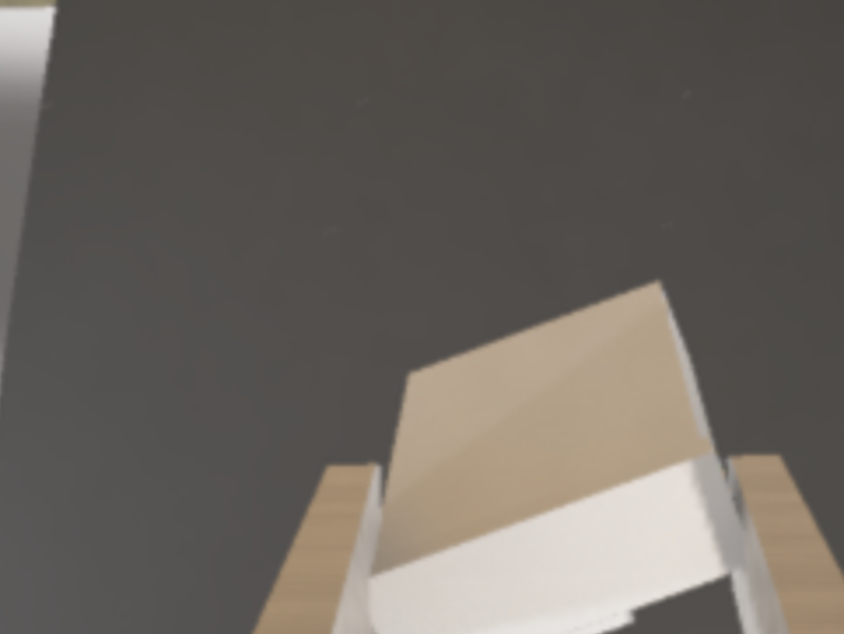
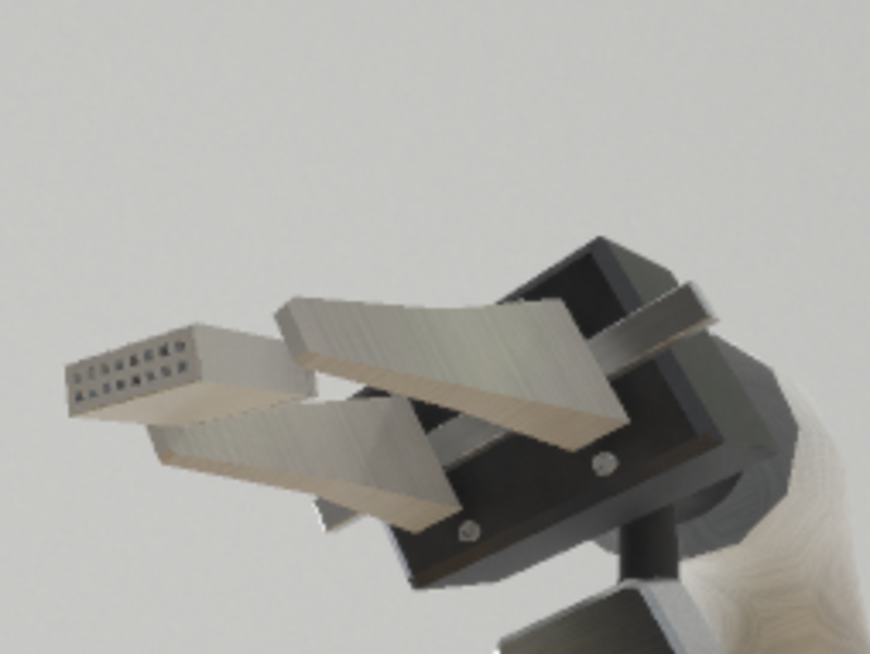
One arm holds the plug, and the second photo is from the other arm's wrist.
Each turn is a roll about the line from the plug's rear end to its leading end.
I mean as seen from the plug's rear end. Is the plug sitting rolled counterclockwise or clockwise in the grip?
counterclockwise
